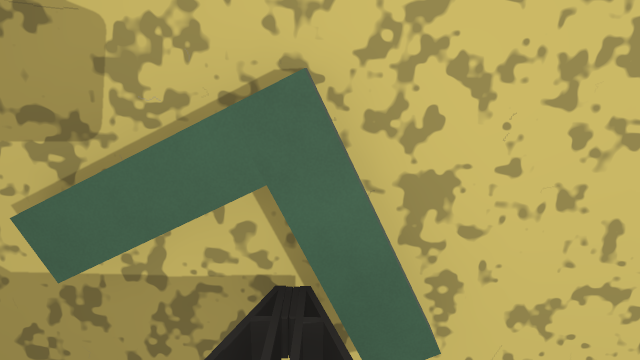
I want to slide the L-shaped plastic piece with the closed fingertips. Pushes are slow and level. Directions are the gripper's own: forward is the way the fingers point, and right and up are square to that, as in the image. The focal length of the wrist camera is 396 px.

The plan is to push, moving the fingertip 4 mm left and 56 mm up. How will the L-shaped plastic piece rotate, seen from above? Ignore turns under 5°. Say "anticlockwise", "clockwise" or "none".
anticlockwise

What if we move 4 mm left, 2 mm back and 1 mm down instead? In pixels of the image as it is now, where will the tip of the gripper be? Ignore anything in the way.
(281, 312)

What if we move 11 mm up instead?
(293, 275)

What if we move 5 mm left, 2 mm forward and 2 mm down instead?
(279, 305)

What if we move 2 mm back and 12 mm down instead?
(293, 337)
